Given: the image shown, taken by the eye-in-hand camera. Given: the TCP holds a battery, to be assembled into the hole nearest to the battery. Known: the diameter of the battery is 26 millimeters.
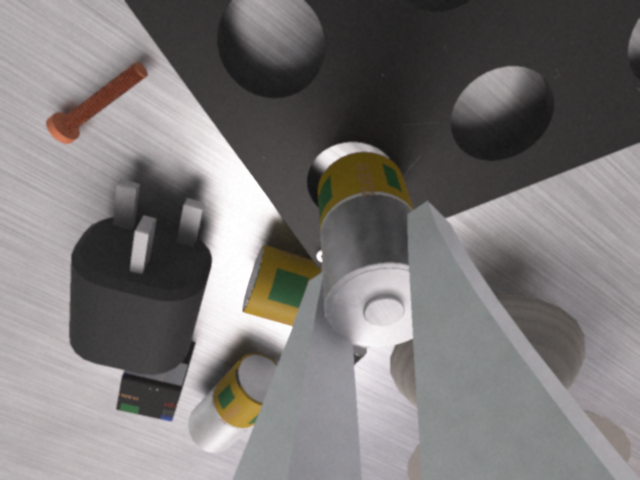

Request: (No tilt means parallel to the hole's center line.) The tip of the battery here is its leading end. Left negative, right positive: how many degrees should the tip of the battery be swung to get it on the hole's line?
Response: 3.6°

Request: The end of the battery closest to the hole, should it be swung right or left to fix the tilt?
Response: It should be swung right.

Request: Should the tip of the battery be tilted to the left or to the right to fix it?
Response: The tip should be tilted to the right.

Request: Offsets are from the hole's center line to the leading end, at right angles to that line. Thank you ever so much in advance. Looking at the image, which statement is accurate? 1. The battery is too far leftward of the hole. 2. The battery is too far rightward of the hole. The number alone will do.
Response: 2

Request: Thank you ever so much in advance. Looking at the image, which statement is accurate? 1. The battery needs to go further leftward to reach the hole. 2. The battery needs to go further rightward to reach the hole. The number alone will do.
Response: 1
